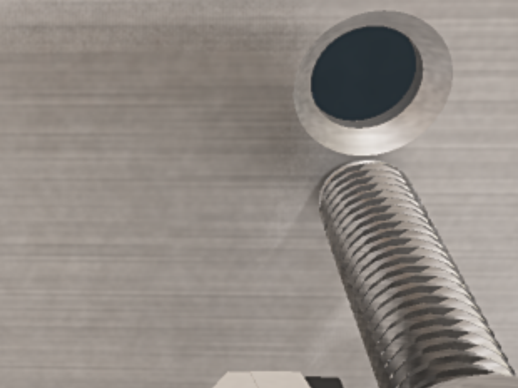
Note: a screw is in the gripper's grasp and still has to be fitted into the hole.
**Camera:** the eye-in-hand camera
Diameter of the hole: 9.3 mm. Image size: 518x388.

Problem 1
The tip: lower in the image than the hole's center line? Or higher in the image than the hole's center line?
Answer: lower
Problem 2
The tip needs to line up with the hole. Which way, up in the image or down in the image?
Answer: up
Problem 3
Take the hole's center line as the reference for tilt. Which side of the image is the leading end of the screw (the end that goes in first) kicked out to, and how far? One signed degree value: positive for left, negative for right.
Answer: -5.3°
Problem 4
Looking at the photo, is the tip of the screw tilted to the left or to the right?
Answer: To the right.
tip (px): (364, 198)
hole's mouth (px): (372, 85)
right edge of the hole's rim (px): (429, 86)
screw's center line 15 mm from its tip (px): (405, 293)
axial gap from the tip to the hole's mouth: 1.3 mm
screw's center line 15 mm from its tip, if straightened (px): (425, 294)
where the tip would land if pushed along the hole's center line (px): (359, 191)
